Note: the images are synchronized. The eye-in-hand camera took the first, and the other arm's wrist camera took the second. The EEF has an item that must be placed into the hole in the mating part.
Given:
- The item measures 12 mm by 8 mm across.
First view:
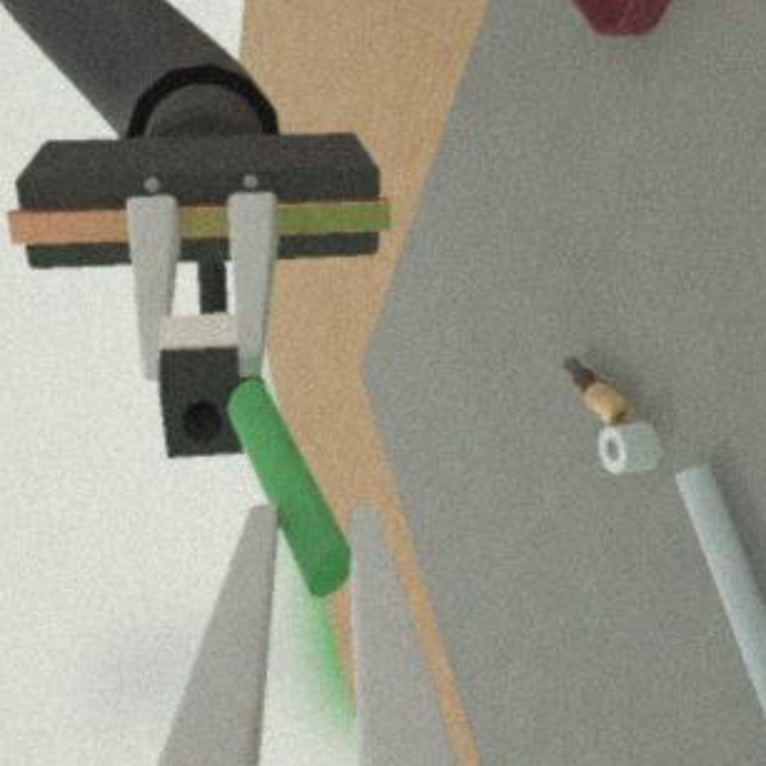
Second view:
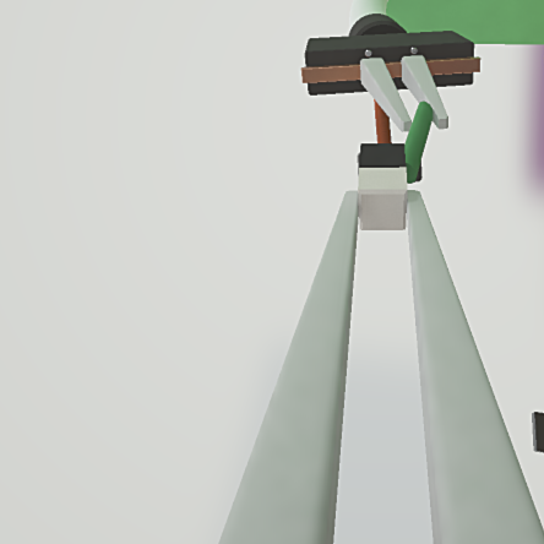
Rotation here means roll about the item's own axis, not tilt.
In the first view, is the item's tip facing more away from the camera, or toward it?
Away

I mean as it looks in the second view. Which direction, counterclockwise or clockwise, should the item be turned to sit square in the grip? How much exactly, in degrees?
Clockwise, 21°

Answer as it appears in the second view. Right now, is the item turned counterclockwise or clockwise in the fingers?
Counterclockwise

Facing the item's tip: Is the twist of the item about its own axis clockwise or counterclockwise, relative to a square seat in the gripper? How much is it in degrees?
Counterclockwise, 21°

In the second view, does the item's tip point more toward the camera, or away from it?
Toward

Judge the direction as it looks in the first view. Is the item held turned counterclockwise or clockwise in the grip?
Clockwise
